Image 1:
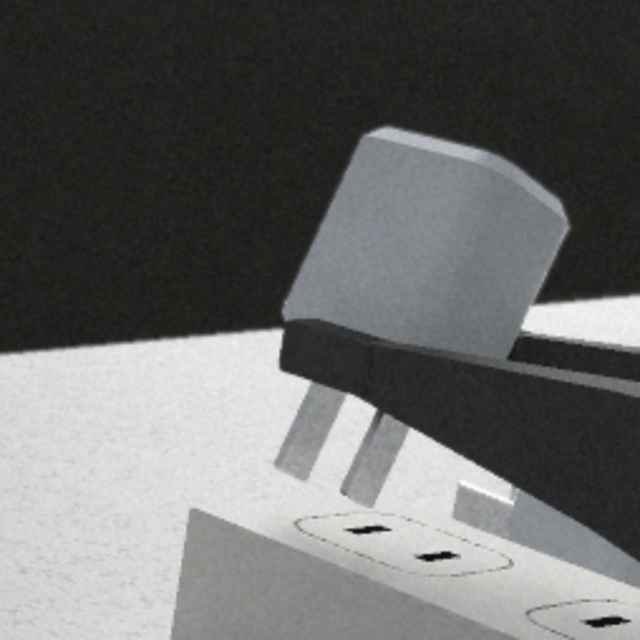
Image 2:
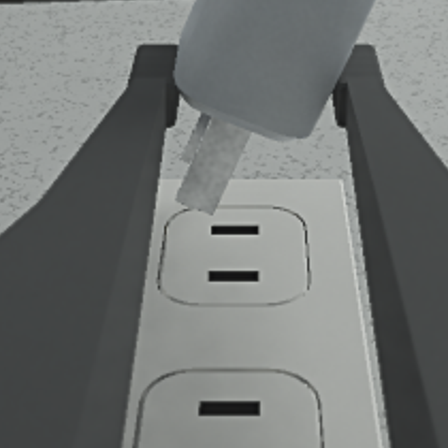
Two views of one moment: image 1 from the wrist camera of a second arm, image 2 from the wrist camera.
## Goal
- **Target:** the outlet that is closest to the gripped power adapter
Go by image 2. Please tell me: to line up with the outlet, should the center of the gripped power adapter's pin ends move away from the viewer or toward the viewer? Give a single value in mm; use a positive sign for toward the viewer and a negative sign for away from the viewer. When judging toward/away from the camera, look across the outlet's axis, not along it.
10.7
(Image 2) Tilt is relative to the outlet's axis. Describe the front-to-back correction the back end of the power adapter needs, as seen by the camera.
Leaning away from the camera
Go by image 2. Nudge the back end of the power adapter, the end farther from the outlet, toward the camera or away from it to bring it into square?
Away from it
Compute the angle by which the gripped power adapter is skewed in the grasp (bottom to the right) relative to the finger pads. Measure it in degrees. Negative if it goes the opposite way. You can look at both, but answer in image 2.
-23
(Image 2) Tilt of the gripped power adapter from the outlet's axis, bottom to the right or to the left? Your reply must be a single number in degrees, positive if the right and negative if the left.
-23
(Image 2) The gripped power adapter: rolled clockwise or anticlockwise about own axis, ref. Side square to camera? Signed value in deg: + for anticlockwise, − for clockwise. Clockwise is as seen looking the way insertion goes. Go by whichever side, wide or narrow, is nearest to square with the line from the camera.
9
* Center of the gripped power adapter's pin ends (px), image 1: [321, 488]
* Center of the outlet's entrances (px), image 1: [402, 542]
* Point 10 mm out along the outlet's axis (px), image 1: [415, 471]
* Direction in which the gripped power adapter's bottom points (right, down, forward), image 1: [-0.42, 0.91, 0.07]
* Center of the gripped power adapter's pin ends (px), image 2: [195, 186]
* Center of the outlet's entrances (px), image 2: [234, 252]
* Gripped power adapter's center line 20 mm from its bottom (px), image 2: [244, 79]
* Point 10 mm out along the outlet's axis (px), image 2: [234, 192]
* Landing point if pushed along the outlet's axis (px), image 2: [196, 216]
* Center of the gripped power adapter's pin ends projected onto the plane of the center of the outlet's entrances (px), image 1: [315, 525]
